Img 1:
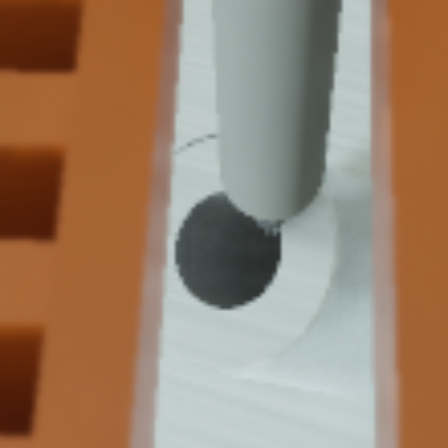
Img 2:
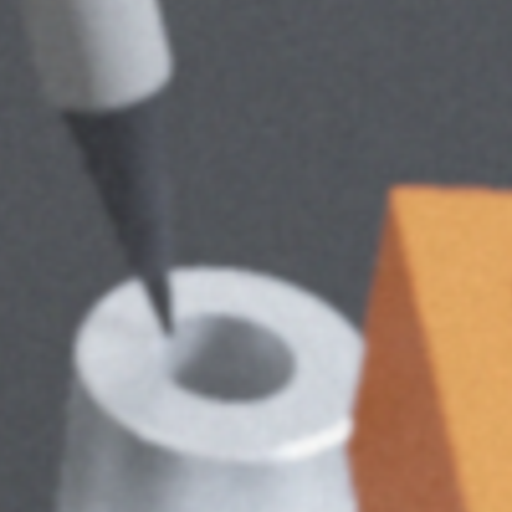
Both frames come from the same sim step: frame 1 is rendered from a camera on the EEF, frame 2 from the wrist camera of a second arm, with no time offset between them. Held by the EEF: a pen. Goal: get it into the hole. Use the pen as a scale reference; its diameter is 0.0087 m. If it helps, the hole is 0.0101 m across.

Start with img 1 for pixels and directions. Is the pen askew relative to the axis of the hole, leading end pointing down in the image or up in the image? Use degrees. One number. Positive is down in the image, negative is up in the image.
13

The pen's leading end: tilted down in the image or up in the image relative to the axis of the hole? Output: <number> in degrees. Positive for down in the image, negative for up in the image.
13

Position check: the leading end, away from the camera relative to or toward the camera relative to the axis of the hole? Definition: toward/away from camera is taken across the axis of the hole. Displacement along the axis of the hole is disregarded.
Toward

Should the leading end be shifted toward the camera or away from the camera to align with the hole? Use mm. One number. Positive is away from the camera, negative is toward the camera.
3.3

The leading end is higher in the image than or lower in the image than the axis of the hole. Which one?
Higher

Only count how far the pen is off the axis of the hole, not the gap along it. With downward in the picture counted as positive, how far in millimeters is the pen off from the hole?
-2.8 mm

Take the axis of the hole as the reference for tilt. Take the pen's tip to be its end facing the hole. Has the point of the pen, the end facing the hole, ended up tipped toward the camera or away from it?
Away from it

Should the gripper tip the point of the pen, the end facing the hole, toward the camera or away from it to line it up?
Toward the camera
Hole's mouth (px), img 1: [228, 249]
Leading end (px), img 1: [270, 229]
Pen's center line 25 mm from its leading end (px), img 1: [272, 152]
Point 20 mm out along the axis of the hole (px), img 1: [153, 224]
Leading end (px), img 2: [168, 333]
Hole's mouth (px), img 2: [225, 357]
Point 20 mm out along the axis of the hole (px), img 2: [259, 124]
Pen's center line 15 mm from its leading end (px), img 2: [123, 149]
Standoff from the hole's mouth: 0.3 mm
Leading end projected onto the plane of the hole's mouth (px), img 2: [168, 336]
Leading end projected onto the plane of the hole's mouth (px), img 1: [271, 230]
